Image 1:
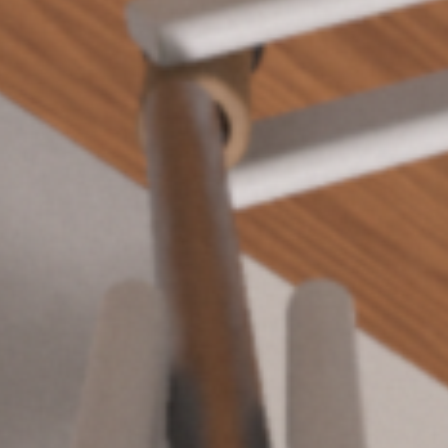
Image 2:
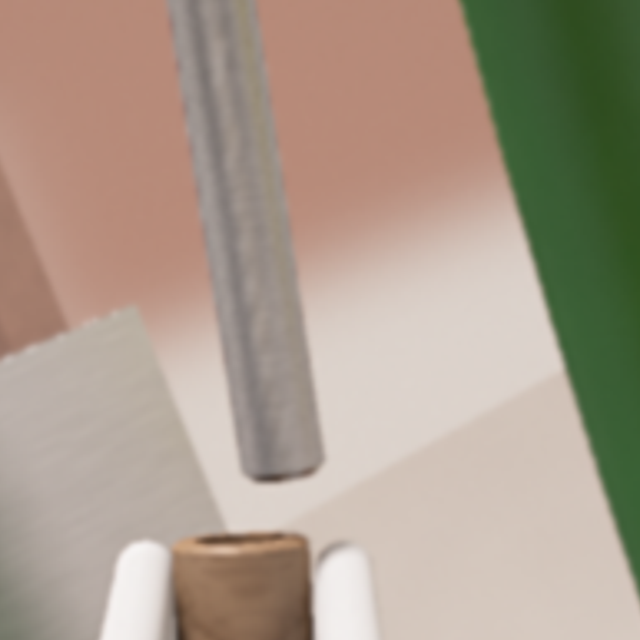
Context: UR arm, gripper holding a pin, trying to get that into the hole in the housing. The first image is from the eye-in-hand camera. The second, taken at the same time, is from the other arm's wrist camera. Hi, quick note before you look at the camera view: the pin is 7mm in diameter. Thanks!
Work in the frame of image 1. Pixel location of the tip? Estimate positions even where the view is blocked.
[179, 110]
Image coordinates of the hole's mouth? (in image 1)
[192, 129]
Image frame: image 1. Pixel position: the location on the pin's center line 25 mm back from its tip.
[195, 240]
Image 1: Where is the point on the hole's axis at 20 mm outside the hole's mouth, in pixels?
[183, 211]
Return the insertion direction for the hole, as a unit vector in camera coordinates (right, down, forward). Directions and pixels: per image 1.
[0.03, -0.32, 0.95]
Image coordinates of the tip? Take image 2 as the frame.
[285, 477]
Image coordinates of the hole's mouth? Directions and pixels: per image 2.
[240, 539]
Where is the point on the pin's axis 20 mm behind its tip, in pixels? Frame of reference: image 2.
[246, 230]
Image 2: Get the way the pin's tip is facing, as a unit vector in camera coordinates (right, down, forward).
[0.15, 0.98, 0.09]
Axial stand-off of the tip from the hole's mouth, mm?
4.7 mm
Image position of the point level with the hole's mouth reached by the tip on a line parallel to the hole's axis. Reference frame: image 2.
[288, 536]
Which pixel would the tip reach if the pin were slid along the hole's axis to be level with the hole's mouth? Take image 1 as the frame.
[181, 93]
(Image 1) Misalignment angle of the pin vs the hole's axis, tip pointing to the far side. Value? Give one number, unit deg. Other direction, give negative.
-4
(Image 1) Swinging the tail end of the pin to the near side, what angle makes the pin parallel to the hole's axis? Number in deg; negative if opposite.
+4
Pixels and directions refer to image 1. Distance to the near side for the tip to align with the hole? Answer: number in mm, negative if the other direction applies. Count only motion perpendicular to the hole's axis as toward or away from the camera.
-3.5
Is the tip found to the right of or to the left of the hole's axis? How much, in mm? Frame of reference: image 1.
1.4 mm left
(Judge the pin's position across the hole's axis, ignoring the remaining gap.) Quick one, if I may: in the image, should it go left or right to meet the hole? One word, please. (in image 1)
right
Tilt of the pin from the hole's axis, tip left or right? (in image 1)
left
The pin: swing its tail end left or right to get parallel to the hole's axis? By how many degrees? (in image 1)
6° left
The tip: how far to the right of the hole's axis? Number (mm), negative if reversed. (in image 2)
+3.8
